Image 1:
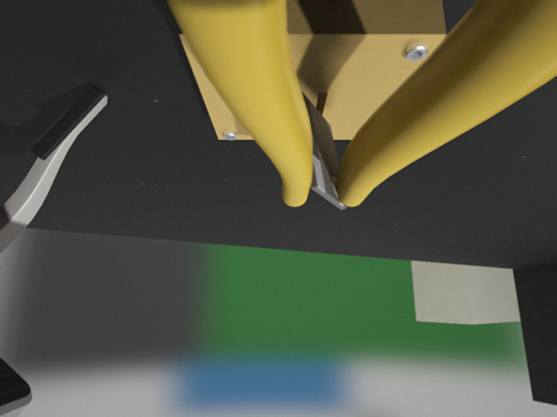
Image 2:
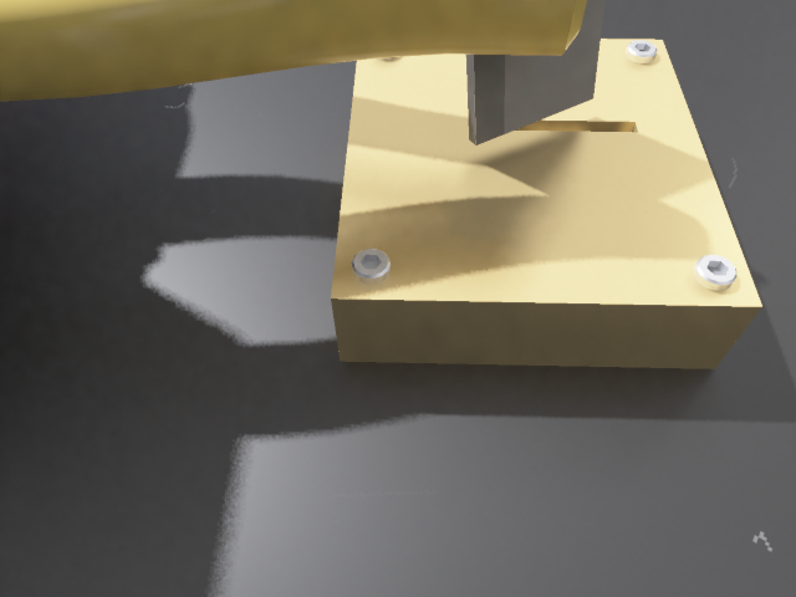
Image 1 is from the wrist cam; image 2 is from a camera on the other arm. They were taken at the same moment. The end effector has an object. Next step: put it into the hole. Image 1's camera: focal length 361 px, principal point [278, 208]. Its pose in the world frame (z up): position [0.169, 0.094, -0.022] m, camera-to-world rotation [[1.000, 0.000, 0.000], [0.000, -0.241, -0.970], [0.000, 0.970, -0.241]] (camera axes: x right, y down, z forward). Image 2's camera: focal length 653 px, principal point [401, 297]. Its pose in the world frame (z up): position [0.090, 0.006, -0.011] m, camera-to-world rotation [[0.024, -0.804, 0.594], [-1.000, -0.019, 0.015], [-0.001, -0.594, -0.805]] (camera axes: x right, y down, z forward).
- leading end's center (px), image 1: [314, 110]
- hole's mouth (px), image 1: [319, 112]
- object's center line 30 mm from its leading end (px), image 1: [329, 193]
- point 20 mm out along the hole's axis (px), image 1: [320, 165]
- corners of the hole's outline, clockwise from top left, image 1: [318, 92], [327, 92], [319, 128], [311, 128]
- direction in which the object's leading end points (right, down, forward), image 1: [-0.12, -0.93, 0.34]
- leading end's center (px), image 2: [532, 119]
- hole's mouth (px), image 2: [566, 125]
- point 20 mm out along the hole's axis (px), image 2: [592, 19]
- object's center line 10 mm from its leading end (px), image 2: [535, 64]
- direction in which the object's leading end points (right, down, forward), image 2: [0.11, 0.68, 0.72]
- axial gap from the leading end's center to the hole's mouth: 3 mm
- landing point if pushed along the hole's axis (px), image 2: [529, 134]
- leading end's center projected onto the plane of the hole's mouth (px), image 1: [314, 101]

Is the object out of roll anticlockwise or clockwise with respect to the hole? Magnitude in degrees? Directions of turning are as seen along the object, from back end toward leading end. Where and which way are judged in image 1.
anticlockwise, 29°

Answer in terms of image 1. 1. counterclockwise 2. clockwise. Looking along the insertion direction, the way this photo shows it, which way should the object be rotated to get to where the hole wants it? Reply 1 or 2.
2

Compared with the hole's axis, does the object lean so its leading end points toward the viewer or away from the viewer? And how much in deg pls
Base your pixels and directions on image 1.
away, 5°

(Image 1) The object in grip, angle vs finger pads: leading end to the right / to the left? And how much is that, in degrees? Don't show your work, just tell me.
left, 7°

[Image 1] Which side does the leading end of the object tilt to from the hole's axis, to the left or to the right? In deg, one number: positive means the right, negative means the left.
-7

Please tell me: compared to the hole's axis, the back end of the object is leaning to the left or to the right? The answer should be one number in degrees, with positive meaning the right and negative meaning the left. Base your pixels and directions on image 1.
7

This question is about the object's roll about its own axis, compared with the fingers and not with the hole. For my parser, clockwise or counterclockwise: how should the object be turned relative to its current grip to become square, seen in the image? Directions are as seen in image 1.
clockwise

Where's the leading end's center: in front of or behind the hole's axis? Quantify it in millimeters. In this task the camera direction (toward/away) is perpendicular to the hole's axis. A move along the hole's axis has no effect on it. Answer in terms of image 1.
in front, 7 mm
